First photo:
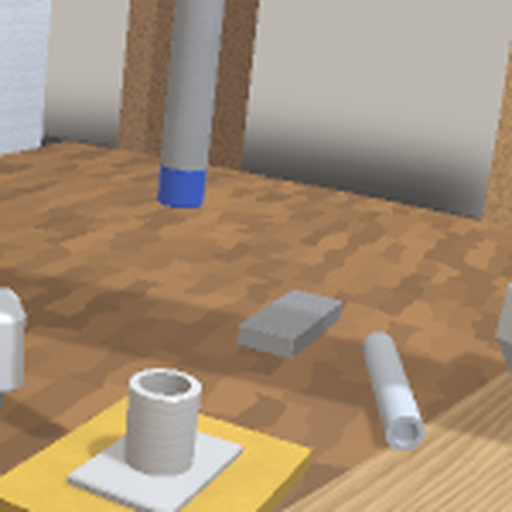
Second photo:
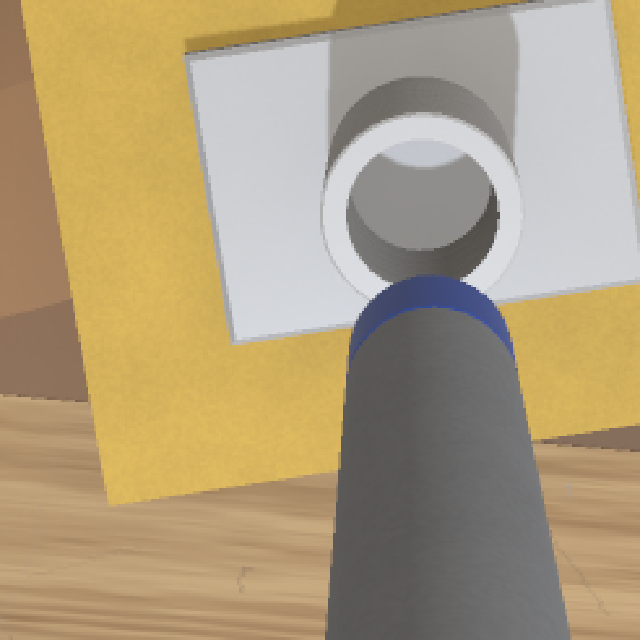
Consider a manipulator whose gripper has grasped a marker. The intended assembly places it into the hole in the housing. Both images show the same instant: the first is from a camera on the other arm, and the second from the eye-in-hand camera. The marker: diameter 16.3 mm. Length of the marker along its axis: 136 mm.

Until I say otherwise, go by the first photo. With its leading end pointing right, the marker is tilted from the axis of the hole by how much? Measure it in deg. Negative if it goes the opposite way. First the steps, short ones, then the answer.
Leading end at x=179, y=203
50 mm back along its center line: x=193, y=60
If it were straight, that would be at x=193, y=60
The difference has a component of 0.0 px right
At about 2.98 px/mm, that's 0.0 / 2.98 = 0.0 mm
Its rear end leans asin(0.0 / 50) = 0° that way
Answer: 0
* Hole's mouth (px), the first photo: x=165, y=383
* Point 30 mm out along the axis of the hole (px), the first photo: x=172, y=308
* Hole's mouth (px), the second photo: x=422, y=215
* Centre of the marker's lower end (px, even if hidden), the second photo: x=430, y=353
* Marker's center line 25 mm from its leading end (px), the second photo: x=435, y=431
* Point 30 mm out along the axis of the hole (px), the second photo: x=425, y=269
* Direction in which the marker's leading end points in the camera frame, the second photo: [-0.03, -0.12, 0.99]
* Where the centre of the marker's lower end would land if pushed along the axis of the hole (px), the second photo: x=422, y=208
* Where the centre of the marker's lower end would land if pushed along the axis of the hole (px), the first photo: x=163, y=382
